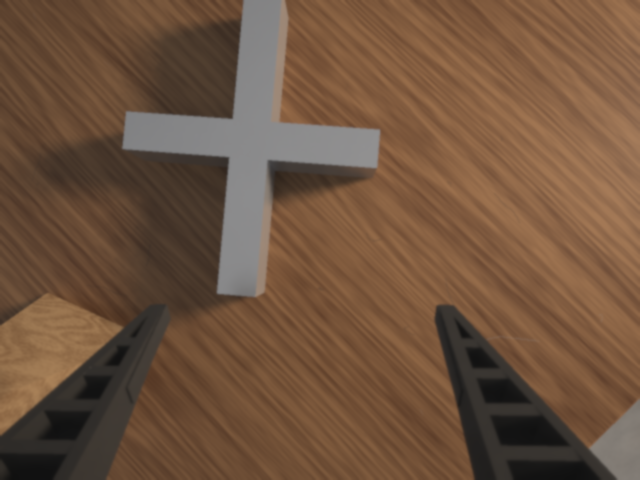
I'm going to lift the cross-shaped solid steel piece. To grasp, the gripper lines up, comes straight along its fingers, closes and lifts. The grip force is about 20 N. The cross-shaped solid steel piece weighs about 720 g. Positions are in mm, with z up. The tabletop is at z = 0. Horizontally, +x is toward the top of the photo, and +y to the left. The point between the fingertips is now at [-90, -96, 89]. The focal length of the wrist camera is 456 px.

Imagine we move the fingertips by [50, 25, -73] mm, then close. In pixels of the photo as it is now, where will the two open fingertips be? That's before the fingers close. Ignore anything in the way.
[174, 181] and [341, 180]

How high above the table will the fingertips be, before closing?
16 mm

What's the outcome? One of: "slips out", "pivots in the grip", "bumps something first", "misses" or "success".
success

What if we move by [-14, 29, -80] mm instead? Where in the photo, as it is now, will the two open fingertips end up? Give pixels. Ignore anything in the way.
[170, 322] and [333, 323]
